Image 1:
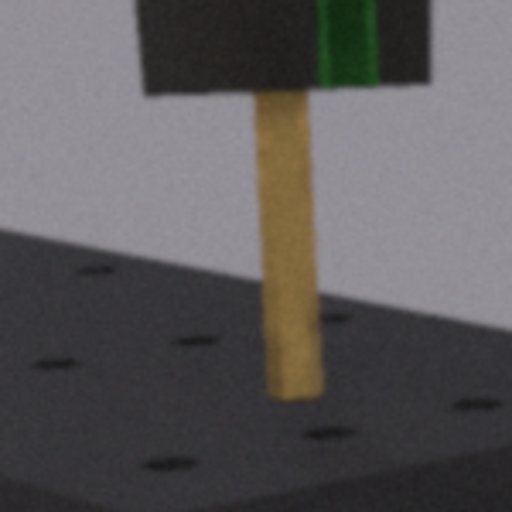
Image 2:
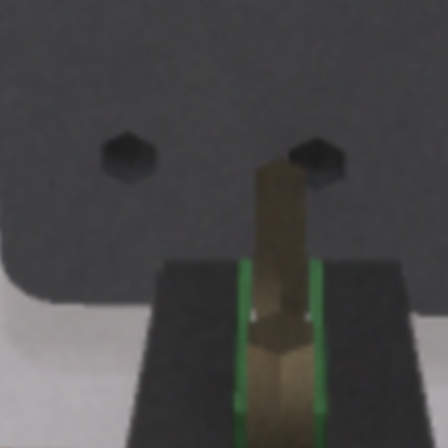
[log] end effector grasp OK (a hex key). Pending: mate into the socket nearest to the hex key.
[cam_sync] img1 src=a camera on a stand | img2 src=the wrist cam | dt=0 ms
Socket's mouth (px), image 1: (329, 433)
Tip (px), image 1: (295, 399)
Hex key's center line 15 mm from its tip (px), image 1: (287, 235)
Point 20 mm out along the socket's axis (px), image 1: (320, 218)
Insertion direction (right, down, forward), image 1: [0.02, 0.99, 0.16]
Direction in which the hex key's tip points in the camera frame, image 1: [0.04, 1.00, 0.05]
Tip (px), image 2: (280, 180)
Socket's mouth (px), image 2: (317, 164)
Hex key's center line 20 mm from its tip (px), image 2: (280, 304)
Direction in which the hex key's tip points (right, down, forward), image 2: [0.00, -0.36, 0.93]
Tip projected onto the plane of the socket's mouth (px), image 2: (282, 157)
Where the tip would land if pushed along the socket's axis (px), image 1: (297, 437)
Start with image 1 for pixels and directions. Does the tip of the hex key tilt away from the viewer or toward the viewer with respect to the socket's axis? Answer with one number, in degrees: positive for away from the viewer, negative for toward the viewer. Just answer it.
-6
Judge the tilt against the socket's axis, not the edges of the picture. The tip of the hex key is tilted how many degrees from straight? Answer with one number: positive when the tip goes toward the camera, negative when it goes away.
+6°
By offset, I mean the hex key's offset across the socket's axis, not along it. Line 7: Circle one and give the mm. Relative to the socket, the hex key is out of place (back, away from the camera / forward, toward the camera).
Forward, toward the camera, 1.2 mm
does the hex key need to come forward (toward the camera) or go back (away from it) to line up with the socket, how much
back, 1.2 mm
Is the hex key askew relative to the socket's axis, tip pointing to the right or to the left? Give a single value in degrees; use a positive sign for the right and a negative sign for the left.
0
